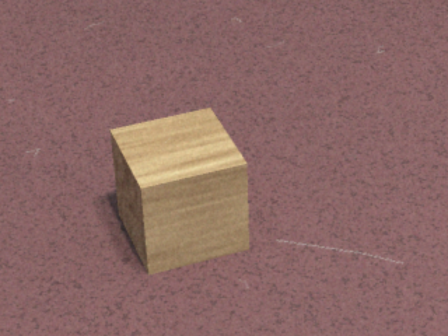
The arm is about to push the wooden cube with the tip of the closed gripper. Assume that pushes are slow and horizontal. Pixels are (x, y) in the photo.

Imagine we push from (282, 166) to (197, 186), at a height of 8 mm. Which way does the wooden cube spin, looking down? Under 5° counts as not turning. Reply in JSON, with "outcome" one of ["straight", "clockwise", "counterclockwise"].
{"outcome": "counterclockwise"}
